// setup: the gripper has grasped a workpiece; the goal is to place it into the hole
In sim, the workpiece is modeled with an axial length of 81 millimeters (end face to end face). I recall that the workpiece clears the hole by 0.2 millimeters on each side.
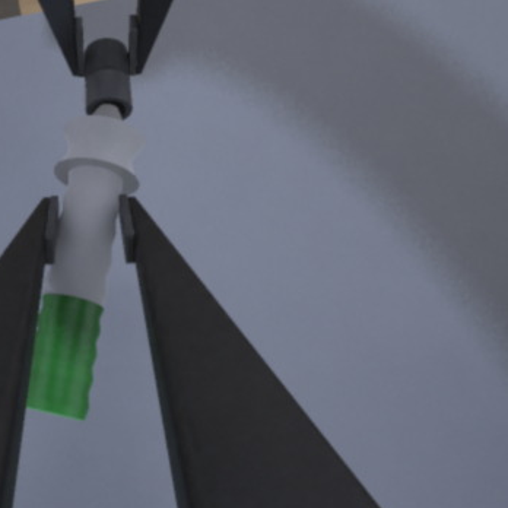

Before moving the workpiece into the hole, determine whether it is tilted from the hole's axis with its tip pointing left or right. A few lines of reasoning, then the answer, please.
Tip at [108, 109]
50 mm back along its center line: [78, 271]
If it were straight, that would be at [117, 270]
The difference has a component of 38.9 px left
At about 3.92 px/mm, that's 38.9 / 3.92 = 9.9 mm
Its tail end leans asin(9.9 / 50) = 11° that way, so its tip points right
Answer: Right

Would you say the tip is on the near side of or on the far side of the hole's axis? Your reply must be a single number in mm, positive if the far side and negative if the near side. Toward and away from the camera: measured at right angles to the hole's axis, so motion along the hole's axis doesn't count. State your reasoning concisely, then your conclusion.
Tip at [108, 109], hole at [109, 111]
Gap along the axis ≈ 1.4 mm
Pushed straight in, it lands at [108, 105]
Its miss has a component of 5.1 px to the near side
Scale that way ≈ 1.85 px/mm
Offset = 5.1 / 1.85 = 2.8 mm
Answer: -2.8

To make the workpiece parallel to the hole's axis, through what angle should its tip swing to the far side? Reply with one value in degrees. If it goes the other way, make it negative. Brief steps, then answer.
If it were straight, the workpiece would be seen about 54° from end-on
It's seen about 58° from end-on
Its tail end leans 58 - 54 = 4° to the far side, so its tip points to the near side
Answer: 4
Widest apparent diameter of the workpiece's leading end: 19 px
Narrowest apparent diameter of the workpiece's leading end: 10 px
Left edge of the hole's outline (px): [91, 111]
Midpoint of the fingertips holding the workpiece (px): [89, 206]
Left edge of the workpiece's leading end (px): [99, 108]
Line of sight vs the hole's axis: 54 degrees
